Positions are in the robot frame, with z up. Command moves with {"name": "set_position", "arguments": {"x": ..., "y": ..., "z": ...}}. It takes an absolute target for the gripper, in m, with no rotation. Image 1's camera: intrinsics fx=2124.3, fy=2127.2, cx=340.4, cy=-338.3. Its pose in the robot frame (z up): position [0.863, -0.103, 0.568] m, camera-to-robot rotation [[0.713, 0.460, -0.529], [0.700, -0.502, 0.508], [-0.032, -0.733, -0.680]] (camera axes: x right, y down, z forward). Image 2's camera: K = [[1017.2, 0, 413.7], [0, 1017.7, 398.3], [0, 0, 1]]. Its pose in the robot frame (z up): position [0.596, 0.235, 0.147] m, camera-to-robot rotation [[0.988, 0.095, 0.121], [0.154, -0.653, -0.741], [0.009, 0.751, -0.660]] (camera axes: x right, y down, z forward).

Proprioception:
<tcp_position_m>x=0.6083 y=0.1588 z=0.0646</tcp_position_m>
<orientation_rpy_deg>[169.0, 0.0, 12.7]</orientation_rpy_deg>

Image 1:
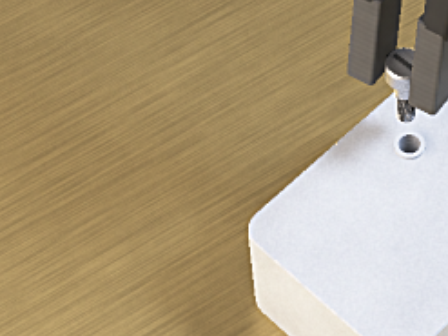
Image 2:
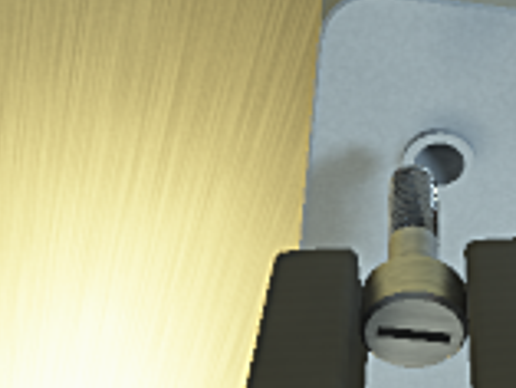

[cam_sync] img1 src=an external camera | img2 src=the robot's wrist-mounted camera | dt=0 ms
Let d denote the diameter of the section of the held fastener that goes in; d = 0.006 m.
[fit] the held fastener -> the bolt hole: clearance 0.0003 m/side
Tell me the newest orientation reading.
[169.0, 0.0, 12.7]
